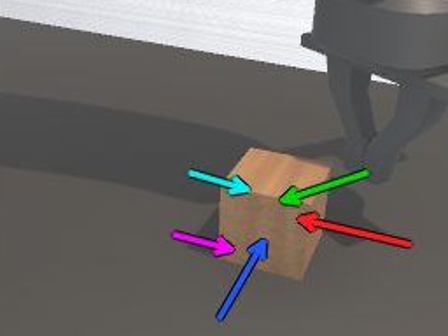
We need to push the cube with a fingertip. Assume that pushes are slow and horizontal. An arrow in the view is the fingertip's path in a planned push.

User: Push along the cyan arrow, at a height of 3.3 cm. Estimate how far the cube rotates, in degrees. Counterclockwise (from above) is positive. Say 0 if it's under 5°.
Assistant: 31

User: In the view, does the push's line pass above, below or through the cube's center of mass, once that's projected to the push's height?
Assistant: Below it

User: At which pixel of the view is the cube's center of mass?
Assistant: (274, 211)

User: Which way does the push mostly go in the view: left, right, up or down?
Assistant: right

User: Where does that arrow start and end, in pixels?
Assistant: From (190, 173) to (246, 189)
